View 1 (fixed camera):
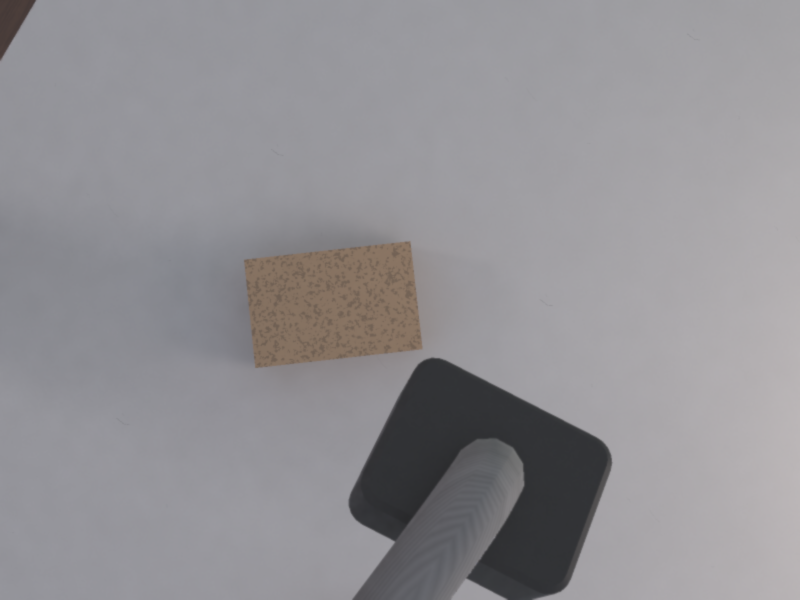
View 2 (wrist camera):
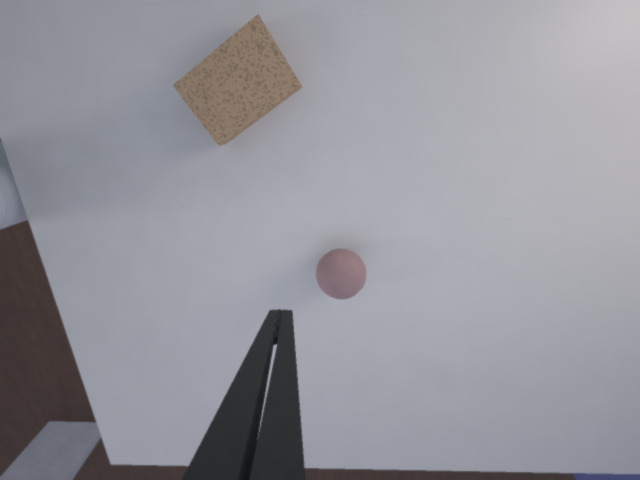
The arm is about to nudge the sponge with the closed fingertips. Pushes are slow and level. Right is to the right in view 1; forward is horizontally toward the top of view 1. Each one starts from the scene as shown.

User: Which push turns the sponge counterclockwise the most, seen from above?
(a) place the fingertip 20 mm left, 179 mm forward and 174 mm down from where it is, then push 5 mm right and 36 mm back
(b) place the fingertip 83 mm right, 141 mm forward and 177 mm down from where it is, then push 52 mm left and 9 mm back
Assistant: (a)

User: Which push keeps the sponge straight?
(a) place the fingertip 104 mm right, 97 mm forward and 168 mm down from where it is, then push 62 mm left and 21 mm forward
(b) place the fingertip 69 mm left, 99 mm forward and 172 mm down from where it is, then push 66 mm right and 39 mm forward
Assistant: (a)

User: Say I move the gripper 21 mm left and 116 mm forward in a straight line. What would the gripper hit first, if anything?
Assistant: Nothing
